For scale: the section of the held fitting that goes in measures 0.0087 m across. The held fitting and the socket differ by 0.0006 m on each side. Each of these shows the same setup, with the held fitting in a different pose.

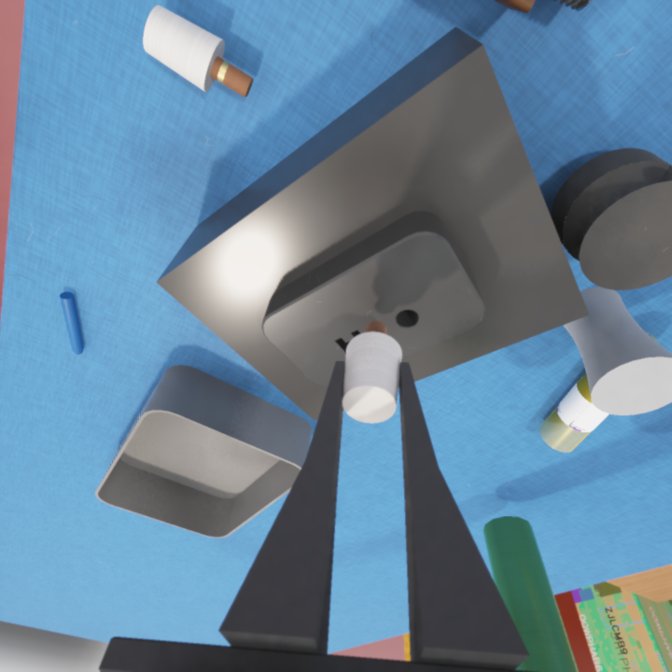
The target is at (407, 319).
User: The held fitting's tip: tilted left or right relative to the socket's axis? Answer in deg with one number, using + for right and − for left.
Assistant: 3
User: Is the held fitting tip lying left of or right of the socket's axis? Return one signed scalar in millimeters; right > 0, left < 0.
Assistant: -13.4
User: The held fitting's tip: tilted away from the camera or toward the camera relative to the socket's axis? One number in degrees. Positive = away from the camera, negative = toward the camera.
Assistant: 4
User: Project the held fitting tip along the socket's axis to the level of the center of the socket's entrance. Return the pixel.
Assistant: (376, 316)

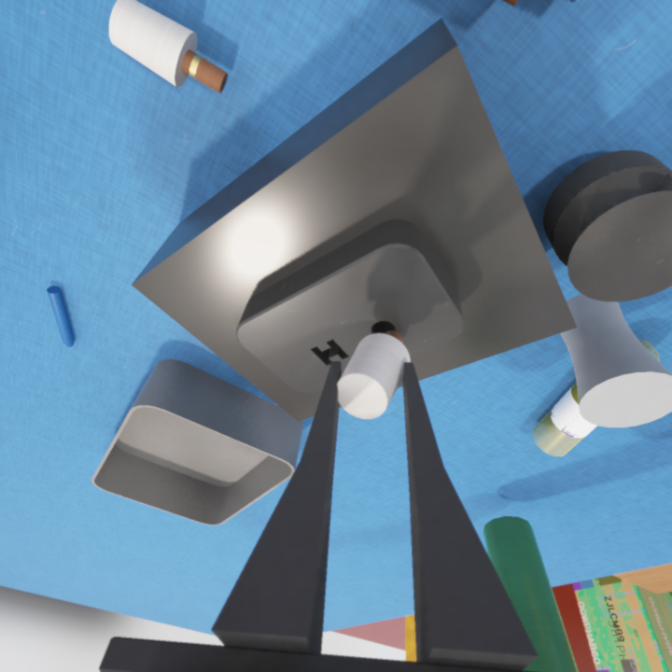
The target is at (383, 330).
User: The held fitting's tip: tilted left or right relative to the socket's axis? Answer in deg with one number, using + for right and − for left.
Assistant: 14
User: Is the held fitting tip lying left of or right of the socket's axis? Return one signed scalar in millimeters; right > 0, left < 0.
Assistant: 4.1
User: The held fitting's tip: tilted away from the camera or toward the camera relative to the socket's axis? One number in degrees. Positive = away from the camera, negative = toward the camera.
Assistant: 17
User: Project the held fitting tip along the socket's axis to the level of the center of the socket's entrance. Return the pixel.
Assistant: (393, 336)

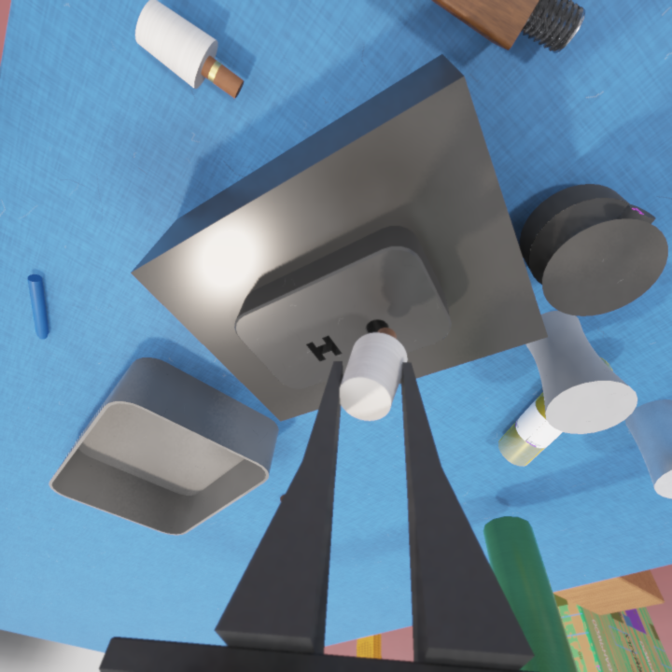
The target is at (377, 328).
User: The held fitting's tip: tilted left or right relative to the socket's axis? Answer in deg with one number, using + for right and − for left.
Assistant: 11
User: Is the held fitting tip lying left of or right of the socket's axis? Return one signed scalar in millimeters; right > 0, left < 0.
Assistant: 3.9
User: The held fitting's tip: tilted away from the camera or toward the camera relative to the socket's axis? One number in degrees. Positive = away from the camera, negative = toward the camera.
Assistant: 11
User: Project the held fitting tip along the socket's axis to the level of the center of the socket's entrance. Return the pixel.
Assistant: (386, 321)
